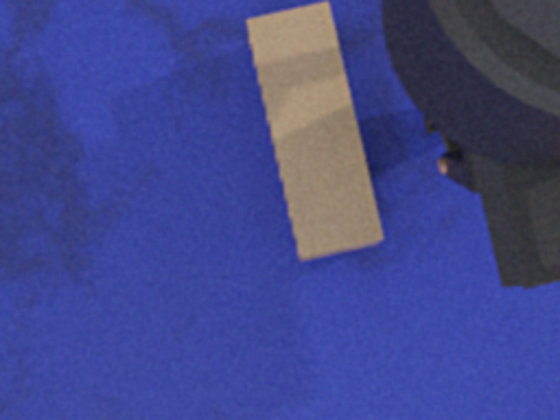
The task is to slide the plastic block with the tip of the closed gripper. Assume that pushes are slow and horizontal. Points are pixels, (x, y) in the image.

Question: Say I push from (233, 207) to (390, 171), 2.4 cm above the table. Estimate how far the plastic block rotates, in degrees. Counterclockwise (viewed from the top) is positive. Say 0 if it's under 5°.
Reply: 57
